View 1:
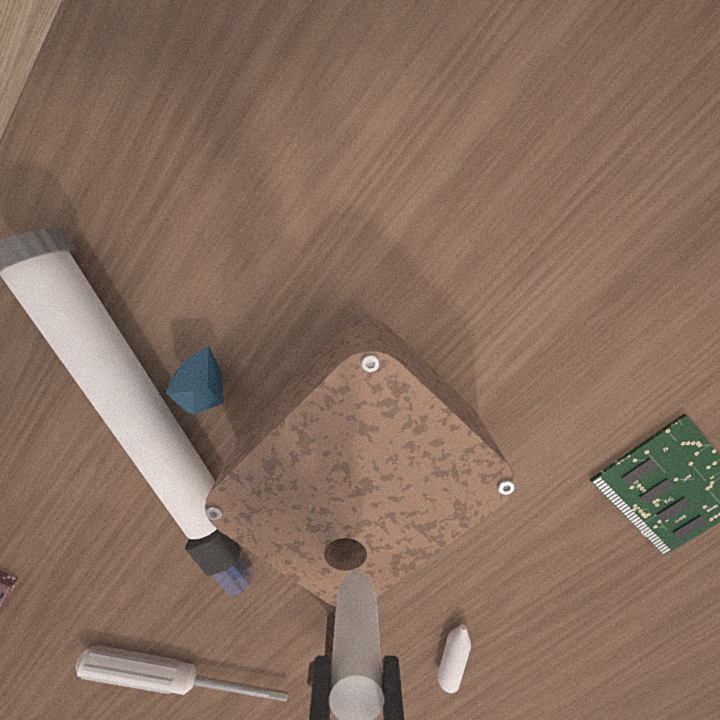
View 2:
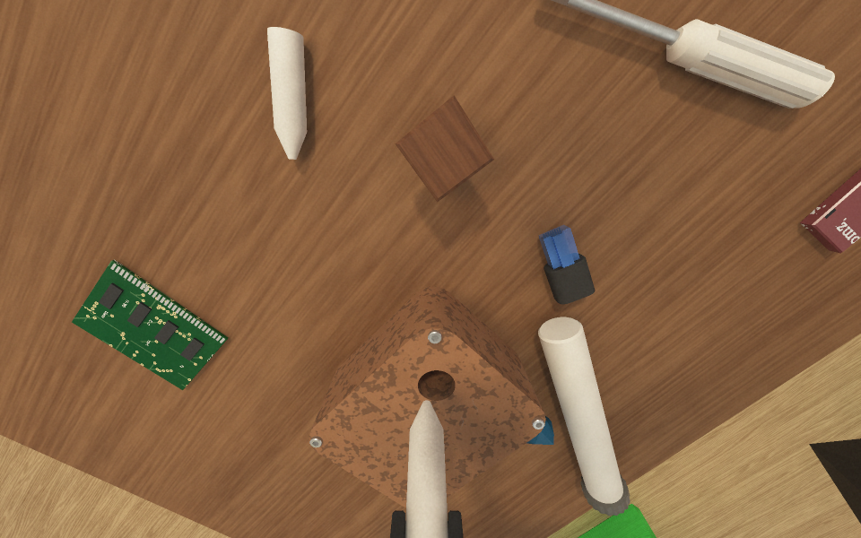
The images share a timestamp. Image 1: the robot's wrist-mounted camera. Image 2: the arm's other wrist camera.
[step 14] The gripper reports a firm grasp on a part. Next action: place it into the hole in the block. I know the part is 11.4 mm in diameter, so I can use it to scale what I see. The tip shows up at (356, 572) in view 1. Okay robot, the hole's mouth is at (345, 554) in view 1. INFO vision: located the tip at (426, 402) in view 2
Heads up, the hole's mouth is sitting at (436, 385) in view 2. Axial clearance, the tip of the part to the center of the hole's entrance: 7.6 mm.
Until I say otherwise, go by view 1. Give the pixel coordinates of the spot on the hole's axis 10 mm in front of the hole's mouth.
(344, 581)
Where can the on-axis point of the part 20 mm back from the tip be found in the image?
(356, 621)
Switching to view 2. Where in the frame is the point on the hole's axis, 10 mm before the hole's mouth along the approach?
(437, 405)
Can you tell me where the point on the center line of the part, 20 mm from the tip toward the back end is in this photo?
(426, 462)
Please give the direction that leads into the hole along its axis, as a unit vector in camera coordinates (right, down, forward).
[0.00, -0.35, 0.94]
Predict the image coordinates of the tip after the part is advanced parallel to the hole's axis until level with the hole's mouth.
(426, 387)
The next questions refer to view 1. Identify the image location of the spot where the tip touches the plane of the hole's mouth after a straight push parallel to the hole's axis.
(356, 552)
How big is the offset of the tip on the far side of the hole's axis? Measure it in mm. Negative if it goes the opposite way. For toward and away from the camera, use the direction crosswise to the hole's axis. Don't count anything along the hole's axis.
-1.0
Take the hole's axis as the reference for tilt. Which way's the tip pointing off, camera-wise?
Away from the camera.
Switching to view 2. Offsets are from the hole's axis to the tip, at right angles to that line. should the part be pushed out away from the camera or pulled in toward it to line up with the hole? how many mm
pulled in toward the camera, 0.9 mm
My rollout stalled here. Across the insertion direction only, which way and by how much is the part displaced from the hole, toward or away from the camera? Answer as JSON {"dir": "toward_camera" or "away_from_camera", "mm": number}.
{"dir": "away_from_camera", "mm": 0.9}
